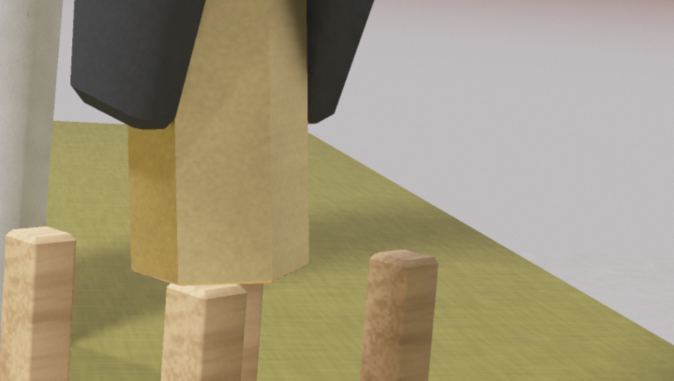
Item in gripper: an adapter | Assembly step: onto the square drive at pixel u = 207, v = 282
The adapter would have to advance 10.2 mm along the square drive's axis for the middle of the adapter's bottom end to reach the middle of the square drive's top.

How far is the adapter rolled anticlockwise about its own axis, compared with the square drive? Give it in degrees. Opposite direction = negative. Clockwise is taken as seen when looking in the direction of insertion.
21

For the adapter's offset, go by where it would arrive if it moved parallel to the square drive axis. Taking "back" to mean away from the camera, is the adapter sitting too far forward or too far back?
too far forward

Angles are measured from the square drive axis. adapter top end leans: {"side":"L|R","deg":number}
{"side":"L","deg":5}

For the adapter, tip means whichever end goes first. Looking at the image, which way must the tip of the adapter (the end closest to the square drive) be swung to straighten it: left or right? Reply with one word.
left

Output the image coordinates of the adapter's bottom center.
(220, 268)

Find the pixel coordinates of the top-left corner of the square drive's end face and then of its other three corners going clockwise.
(172, 280), (209, 275), (242, 285), (205, 290)

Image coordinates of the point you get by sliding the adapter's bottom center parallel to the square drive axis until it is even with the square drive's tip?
(215, 342)

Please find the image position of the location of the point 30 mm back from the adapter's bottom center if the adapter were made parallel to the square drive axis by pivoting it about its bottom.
(236, 44)
